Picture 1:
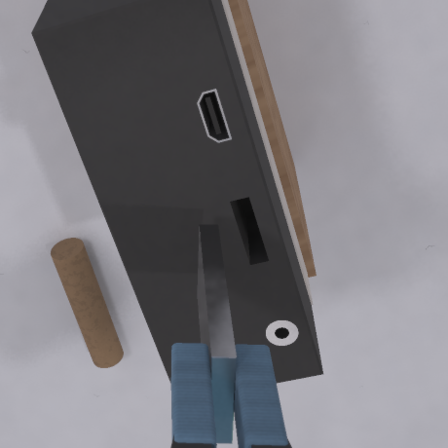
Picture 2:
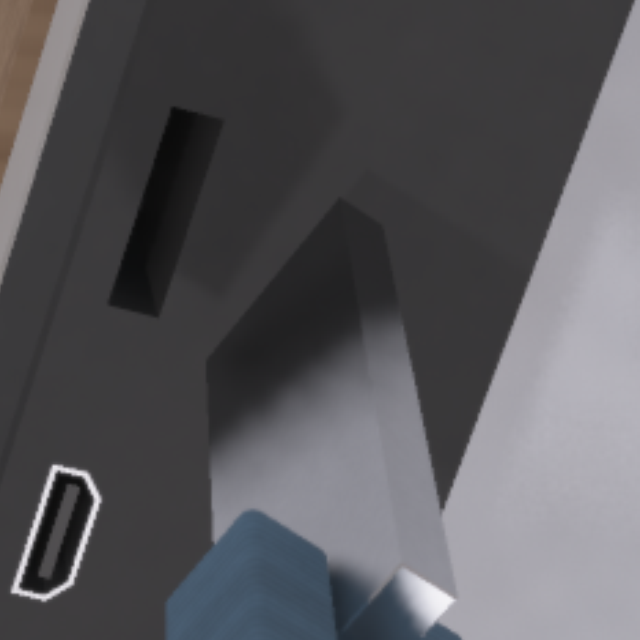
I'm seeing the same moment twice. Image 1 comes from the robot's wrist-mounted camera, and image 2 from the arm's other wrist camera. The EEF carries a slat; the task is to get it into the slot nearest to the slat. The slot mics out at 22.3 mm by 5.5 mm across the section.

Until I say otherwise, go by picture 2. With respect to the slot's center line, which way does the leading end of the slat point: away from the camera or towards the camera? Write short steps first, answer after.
If it were straight, the slat would be seen about 24° from end-on
It's seen about 27° from end-on
Its tail end leans 27 - 24 = 3° away from the camera, so its leading end points towards the camera
Answer: towards
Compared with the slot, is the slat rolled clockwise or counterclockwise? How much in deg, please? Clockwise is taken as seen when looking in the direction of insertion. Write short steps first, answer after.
Across its leading end, its midline runs from (271, 278) to (314, 306)
Matched to the slot, that would run from (267, 285) to (318, 299)
So it's rolled about 18° clockwise
Answer: clockwise, 18°
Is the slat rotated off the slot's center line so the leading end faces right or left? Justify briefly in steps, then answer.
Leading end at (293, 292)
30 mm back along its center line: (311, 450)
If it were straight, that would be at (346, 427)
The difference has a component of 40.9 px left
At about 11.63 px/mm, that's 40.9 / 11.63 = 3.5 mm
Its tail end leans asin(3.5 / 30) = 7° that way, so its leading end points right
Answer: right
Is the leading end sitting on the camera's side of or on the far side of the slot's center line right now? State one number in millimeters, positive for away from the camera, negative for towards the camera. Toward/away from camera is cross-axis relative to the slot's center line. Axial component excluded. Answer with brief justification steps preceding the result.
Picture 2: leading end at (293, 292), slot at (165, 213)
Picture 1: leading end at (207, 260), slot at (249, 231)
Let g be the gap along the axis, d the offset away from picture 2's camera, and s the offset to the right in picture 2
s ≈ 9.4 mm
In picture 2 it looks 10.9 mm out along the axis: 0.37 g + 0.93 d - 0.05 s = 10.9
In picture 1 it looks 6.9 mm out along the axis: 0.54 g - 0.58 d + 0.61 s = 6.9
Solving: g = 10.7 mm, d = 8.0 mm
Answer: 8.0
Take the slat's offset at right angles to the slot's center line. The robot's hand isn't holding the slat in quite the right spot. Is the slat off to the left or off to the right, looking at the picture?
It's off to the right.
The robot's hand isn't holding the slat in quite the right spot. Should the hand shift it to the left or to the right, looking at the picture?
It should shift it to the left.
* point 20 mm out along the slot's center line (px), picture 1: (253, 272)
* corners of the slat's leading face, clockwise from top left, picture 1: (199, 224), (218, 224), (215, 294), (197, 294)
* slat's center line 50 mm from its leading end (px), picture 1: (218, 364)
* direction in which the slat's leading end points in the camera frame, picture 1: [0.06, -0.36, 0.93]
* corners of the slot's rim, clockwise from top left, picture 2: (171, 106), (224, 119), (158, 318), (107, 305)
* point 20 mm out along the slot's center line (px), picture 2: (187, 290)
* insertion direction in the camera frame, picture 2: [-0.04, -0.29, 0.96]
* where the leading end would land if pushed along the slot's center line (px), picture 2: (276, 251)
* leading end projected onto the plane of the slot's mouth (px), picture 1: (207, 238)
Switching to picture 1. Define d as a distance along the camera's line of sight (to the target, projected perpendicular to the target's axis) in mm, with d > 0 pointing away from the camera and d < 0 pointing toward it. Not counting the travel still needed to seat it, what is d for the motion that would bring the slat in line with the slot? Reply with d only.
-1.8
